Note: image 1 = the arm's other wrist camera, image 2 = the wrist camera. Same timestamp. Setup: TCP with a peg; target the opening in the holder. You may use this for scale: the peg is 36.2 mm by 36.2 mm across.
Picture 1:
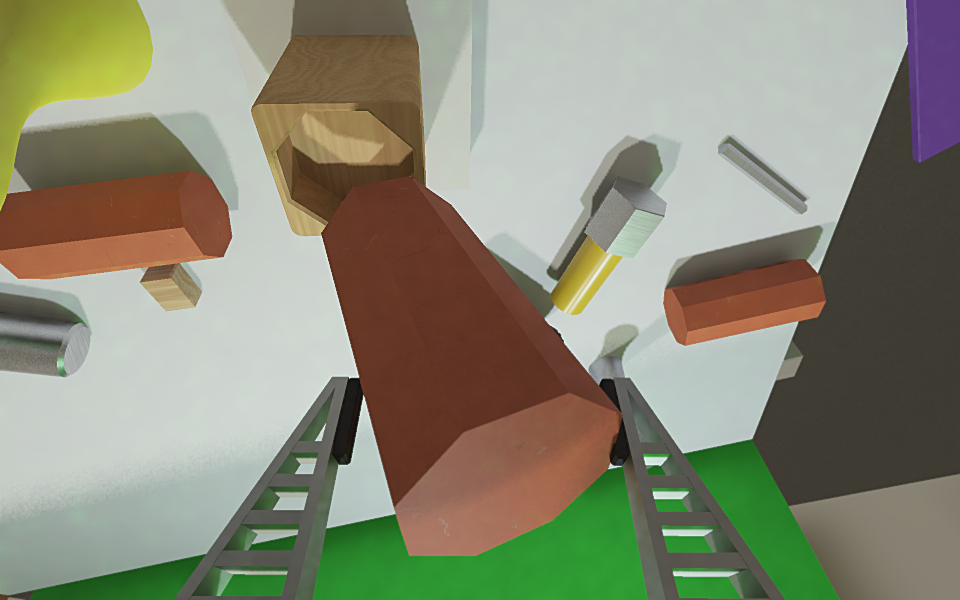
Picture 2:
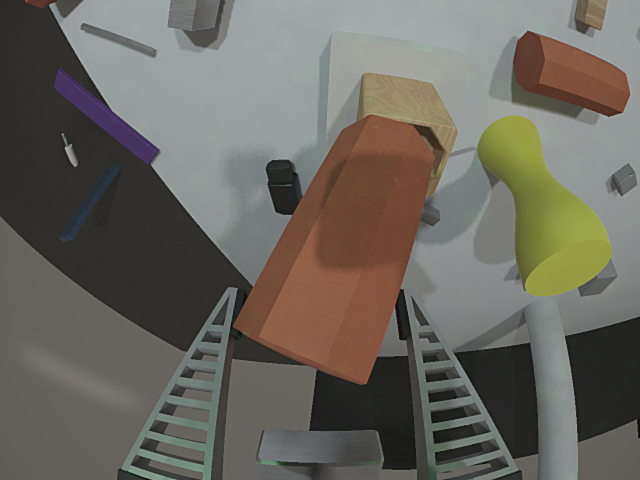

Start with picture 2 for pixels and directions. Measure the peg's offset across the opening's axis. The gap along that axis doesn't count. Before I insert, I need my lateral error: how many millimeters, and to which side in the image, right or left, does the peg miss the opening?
7.3 mm, left

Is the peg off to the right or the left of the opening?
It's off to the left.
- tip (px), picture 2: (385, 156)

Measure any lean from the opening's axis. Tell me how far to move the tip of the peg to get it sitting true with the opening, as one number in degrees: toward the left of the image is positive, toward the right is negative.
18°

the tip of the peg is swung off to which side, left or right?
right
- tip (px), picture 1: (393, 241)

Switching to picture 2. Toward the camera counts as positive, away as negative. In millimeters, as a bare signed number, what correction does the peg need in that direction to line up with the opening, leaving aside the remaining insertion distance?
-14.6

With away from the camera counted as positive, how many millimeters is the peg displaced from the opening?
-14.6 mm
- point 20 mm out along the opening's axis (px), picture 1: (342, 218)
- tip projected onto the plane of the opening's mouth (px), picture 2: (383, 134)
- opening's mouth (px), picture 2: (403, 159)
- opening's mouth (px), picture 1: (349, 176)
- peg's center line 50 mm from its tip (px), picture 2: (339, 267)
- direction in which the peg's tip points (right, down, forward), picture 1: [-0.38, -0.57, 0.73]
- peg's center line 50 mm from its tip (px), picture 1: (452, 359)
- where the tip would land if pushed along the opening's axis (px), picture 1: (394, 208)
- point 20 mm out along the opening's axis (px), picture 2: (408, 188)

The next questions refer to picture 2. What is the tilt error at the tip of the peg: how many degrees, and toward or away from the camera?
3° toward the camera

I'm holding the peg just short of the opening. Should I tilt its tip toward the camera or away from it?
Away from the camera.
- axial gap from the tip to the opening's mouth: 15.9 mm

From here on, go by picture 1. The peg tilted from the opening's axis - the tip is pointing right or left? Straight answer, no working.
left

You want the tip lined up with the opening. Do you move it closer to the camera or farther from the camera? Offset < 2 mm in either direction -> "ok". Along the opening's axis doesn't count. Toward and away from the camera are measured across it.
closer

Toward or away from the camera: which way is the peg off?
Away from the camera
